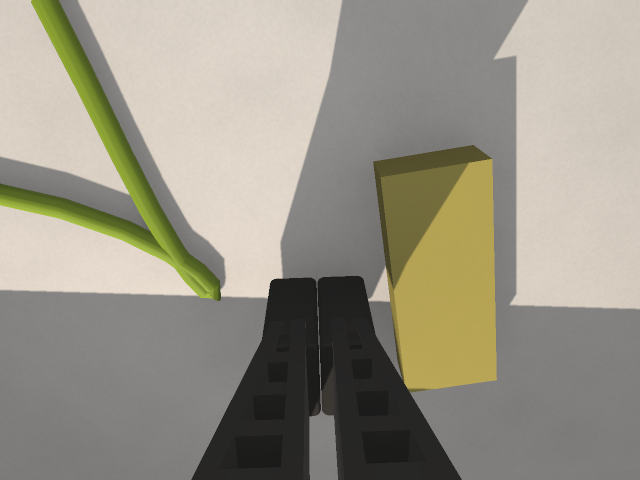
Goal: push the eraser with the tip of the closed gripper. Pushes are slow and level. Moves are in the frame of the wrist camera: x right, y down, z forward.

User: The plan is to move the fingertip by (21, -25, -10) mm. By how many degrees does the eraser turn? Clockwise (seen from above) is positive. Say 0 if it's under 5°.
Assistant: 23
